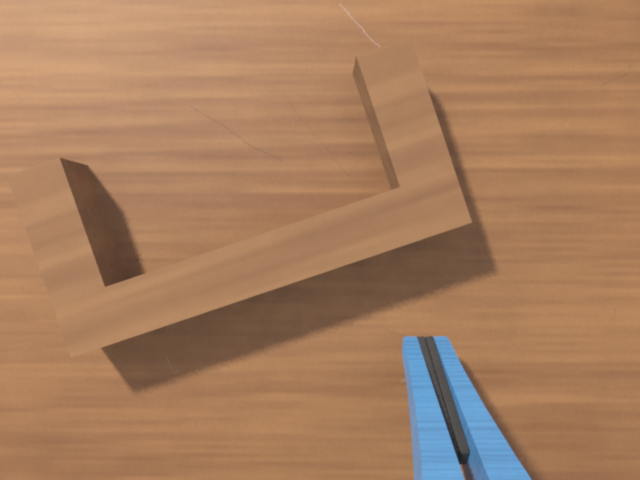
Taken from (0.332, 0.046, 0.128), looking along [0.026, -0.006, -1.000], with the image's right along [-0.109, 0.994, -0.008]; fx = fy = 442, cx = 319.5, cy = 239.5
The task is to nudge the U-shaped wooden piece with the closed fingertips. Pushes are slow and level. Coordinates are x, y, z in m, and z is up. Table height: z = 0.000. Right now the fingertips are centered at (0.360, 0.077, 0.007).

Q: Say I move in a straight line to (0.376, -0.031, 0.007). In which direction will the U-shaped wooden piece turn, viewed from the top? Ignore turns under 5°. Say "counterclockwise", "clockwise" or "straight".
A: straight
